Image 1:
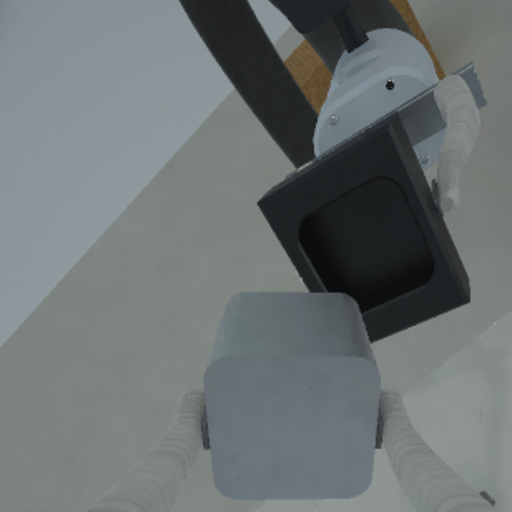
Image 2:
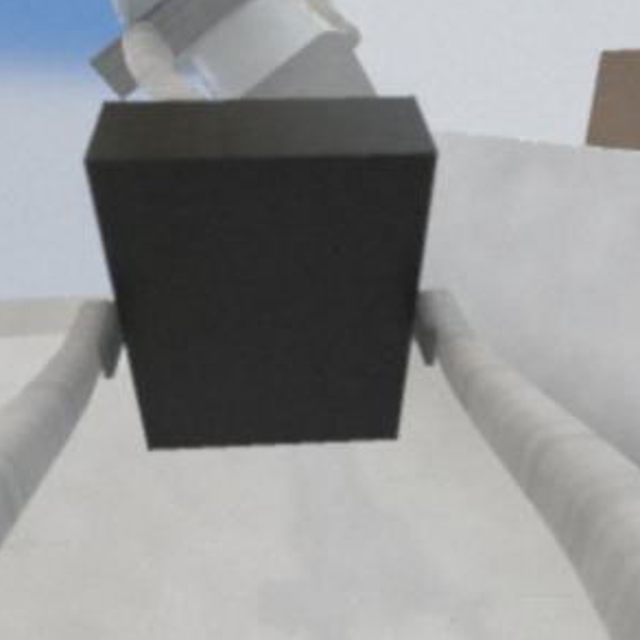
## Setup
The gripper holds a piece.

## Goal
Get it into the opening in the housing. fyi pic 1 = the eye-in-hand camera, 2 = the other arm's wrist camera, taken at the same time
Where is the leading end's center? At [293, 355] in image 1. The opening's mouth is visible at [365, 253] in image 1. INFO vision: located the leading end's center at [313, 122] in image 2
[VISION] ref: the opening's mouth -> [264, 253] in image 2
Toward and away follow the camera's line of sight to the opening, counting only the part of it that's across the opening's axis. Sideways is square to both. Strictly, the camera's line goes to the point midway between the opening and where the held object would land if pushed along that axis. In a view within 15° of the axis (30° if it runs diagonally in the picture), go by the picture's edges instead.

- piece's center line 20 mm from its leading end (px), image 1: [293, 384]
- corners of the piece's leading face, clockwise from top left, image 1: [223, 291], [360, 292], [353, 411], [232, 411]
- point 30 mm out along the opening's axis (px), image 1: [353, 283]
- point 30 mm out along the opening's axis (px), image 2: [261, 184]
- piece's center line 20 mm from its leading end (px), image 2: [291, 96]
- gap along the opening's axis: 67.0 mm
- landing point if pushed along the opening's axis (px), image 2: [334, 254]
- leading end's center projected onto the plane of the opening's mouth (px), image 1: [332, 272]
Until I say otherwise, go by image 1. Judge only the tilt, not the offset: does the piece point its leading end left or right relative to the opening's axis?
left
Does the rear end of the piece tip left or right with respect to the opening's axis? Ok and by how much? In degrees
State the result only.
right, 11 degrees
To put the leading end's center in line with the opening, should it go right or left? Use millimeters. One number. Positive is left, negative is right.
-8.7
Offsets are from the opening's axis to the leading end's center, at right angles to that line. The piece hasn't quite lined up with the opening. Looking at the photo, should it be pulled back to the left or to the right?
It should be pulled back to the right.
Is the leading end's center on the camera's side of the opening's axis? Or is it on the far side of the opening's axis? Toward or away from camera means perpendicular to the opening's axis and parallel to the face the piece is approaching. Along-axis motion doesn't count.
far side
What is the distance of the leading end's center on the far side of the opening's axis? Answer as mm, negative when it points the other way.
12.9
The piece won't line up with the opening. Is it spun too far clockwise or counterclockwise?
It's spun 32° too far clockwise.
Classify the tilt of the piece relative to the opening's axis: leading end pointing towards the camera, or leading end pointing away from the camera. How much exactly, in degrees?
away, 12 degrees
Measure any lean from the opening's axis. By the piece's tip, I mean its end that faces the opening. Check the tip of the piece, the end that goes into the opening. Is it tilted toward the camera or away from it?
Away from it
